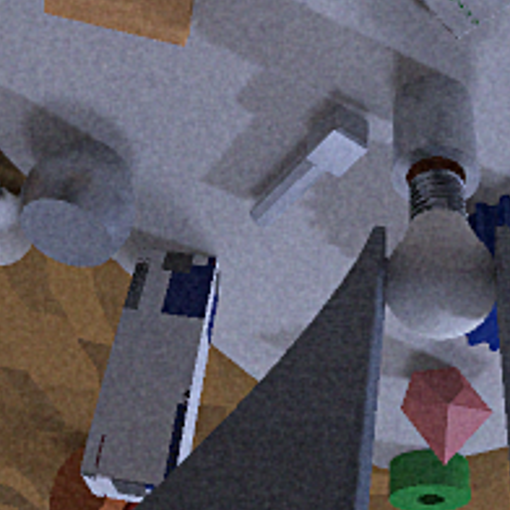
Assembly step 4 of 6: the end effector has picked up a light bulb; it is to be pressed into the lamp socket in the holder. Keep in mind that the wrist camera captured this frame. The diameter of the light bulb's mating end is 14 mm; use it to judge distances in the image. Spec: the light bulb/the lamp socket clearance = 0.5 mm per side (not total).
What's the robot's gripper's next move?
It's lined up and straight, so push it straight in.
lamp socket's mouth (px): [435, 178]
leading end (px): [436, 187]
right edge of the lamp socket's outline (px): [465, 176]
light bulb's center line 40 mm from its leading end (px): [442, 320]
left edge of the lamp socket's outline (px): [406, 179]
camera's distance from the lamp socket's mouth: 19.1 cm
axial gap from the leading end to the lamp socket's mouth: 3.3 mm
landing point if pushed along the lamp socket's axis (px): [436, 178]
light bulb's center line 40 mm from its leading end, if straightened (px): [442, 320]
